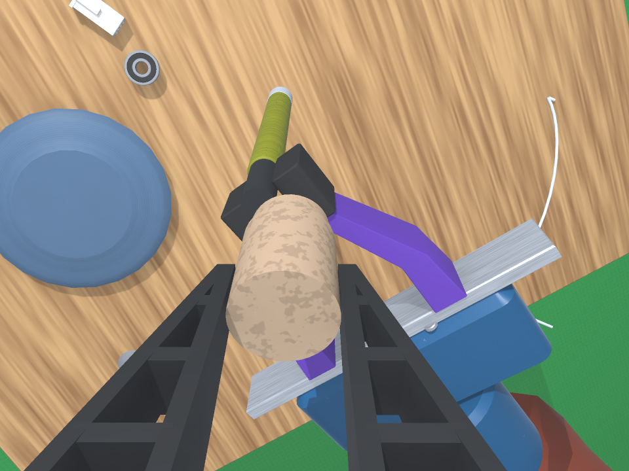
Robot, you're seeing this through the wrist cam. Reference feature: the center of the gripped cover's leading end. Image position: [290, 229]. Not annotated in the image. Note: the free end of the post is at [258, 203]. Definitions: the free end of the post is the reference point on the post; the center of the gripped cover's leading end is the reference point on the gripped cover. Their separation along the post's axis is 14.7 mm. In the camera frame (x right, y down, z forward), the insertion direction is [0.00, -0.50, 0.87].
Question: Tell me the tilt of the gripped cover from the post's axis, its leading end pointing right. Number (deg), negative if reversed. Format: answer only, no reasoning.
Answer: 0

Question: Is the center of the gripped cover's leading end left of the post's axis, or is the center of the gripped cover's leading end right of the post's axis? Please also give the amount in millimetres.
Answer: right, 10.3 mm

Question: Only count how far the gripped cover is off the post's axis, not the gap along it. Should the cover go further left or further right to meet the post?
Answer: left

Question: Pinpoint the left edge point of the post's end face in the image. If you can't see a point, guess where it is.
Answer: [240, 201]

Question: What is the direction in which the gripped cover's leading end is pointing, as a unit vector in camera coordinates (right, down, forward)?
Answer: [0.00, -0.50, 0.87]

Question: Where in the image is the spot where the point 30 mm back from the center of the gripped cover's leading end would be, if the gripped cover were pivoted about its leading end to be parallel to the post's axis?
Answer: [285, 293]

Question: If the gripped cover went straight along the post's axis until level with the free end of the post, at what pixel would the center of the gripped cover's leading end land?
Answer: [292, 206]

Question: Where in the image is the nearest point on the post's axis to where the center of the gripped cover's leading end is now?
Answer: [253, 227]
